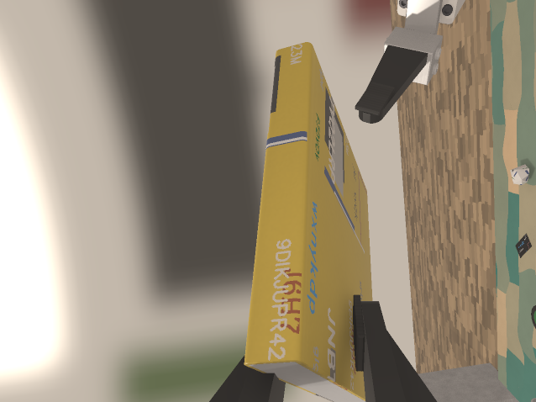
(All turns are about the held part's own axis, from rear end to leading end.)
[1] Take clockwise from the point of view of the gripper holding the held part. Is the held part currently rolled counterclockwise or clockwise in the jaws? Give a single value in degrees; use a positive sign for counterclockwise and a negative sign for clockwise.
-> +16

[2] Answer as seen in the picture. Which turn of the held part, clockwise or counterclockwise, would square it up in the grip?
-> clockwise

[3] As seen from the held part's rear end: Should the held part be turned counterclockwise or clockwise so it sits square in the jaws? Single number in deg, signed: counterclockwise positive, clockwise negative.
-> -16
